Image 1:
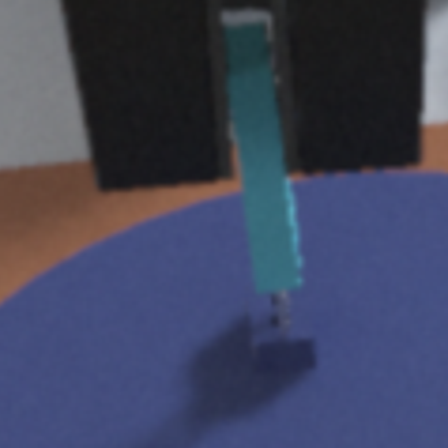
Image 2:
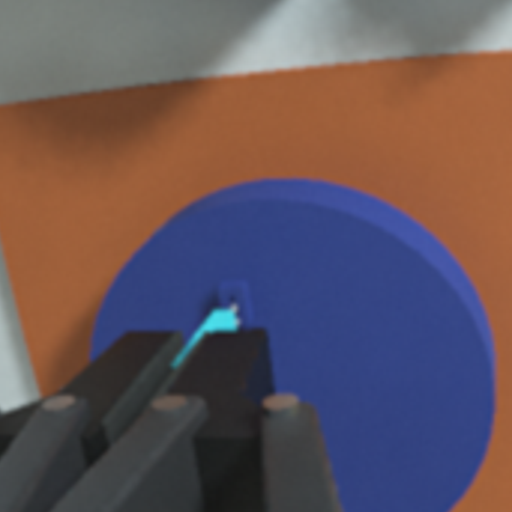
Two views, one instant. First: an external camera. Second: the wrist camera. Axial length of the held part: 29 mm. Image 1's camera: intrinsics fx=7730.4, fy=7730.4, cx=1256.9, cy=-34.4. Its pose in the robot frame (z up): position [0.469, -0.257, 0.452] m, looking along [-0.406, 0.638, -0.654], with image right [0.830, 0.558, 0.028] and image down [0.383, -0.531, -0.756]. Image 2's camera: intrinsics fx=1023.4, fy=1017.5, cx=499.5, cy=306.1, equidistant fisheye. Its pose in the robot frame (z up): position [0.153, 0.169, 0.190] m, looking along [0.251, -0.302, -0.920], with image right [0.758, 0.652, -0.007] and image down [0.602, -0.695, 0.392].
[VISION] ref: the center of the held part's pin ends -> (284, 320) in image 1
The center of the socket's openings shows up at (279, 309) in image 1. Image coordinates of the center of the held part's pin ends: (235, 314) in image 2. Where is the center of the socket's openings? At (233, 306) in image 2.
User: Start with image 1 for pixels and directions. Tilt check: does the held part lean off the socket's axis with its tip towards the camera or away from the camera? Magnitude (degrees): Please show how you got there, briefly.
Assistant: If it were straight, the held part would be seen about 47° from end-on
It's seen about 48° from end-on
Its rear end leans 48 - 47 = 1° away from the camera, so its tip points towards the camera
Final answer: Towards, 1°

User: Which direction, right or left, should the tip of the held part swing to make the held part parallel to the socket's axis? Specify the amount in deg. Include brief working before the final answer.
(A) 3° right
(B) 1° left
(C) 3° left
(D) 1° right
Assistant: Tip at (284, 320)
20 mm back along its center line: (258, 133)
If it were straight, that would be at (270, 135)
The difference has a component of 11.9 px left
At about 12.81 px/mm, that's 11.9 / 12.81 = 0.9 mm
Its rear end leans asin(0.9 / 20) = 3° that way, so its tip points right
Final answer: C

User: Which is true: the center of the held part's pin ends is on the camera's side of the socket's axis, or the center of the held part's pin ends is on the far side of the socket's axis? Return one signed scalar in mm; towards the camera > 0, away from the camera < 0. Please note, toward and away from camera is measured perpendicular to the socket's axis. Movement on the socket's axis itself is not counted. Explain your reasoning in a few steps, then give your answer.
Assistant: Image 1: tip at (284, 320), socket at (279, 309)
Image 2: tip at (235, 314), socket at (233, 306)
Let g be the gap along the axis, d the offset away from image 1's camera, and s the offset to the right in image 1
s ≈ 0.3 mm
In image 1 it looks -0.9 mm out along the axis: 0.73 g + 0.69 d = -0.9
In image 2 it looks 1.0 mm out along the axis: 0.46 g - 0.71 d - 0.53 s = 1.0
Solving: g = 0.2 mm, d = -1.5 mm
Final answer: 1.5
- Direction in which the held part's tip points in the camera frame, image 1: [0.02, 0.77, 0.64]
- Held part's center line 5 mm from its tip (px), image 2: (227, 324)
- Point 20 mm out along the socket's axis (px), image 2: (204, 352)
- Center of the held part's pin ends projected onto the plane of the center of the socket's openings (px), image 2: (236, 313)
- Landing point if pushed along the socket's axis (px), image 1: (284, 322)
